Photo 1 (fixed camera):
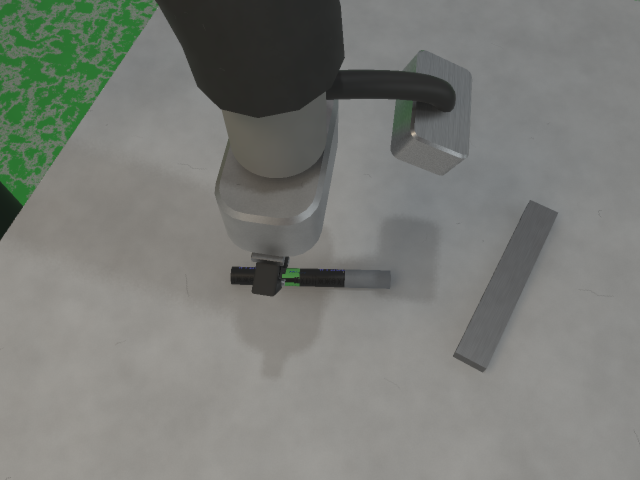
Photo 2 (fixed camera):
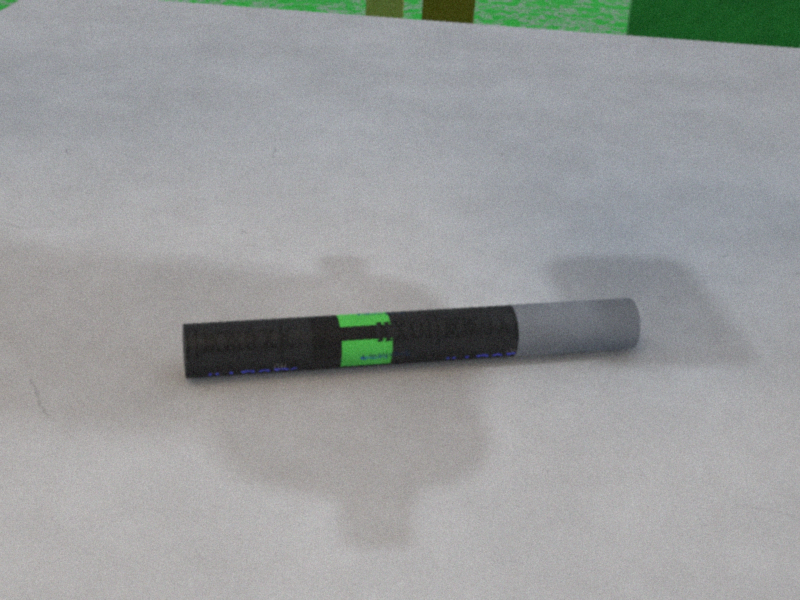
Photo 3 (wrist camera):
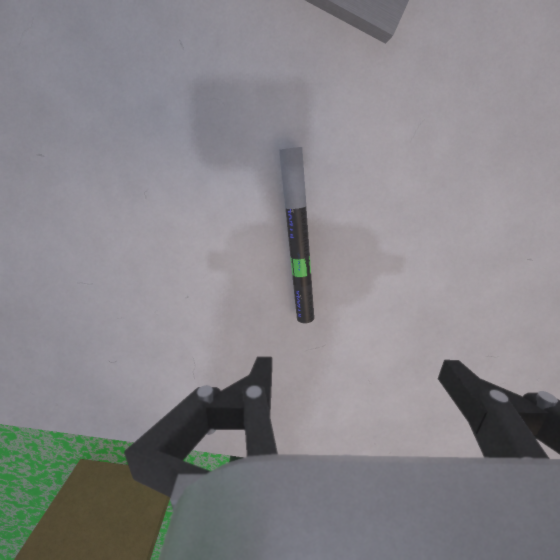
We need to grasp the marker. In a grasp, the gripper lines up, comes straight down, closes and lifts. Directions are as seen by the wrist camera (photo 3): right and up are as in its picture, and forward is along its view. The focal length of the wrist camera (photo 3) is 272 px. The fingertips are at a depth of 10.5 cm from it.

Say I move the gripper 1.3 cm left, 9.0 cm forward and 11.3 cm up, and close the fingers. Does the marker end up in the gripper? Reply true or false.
true

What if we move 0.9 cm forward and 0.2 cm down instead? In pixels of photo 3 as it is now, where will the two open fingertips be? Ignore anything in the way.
(273, 364) and (429, 367)

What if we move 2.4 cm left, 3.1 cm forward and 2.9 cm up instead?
(226, 289) and (356, 291)
